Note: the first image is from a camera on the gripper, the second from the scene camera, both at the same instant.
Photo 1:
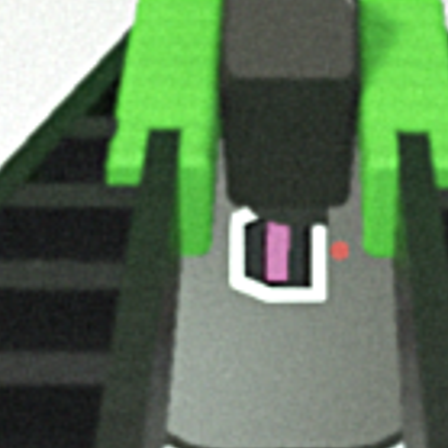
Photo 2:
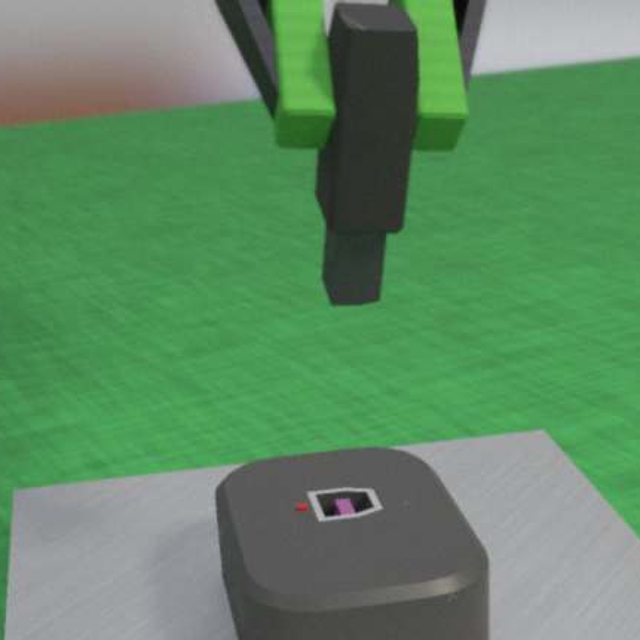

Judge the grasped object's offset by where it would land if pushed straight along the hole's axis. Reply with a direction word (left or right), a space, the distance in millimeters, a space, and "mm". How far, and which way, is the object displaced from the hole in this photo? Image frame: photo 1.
left 2 mm

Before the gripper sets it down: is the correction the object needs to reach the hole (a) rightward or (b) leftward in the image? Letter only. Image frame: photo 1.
a
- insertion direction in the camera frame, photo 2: [0.02, 0.90, 0.45]
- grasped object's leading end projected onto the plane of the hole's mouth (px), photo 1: [262, 222]
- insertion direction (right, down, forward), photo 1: [-0.14, 0.24, 0.96]
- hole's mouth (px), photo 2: [345, 502]
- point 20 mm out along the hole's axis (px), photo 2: [339, 381]
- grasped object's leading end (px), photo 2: [351, 293]

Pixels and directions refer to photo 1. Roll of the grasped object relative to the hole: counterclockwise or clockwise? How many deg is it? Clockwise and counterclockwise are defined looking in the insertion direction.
clockwise, 1°
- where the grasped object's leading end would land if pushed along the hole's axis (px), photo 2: [360, 509]

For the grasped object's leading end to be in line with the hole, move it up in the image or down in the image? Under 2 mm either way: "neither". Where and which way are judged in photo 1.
down

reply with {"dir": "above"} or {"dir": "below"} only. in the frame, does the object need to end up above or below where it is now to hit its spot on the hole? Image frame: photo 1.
{"dir": "below"}

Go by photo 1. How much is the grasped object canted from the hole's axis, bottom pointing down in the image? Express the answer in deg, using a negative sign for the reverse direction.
12

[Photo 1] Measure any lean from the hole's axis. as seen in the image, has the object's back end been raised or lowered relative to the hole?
it's been raised.
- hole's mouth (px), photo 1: [278, 250]
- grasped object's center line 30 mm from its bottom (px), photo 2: [369, 85]

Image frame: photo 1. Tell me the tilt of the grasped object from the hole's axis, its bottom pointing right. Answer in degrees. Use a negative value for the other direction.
5
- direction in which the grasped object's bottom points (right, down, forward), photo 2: [-0.11, 0.79, 0.60]
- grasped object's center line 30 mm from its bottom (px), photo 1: [290, 56]
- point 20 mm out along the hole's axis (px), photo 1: [294, 233]
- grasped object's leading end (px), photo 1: [288, 185]
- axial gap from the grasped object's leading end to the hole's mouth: 34 mm
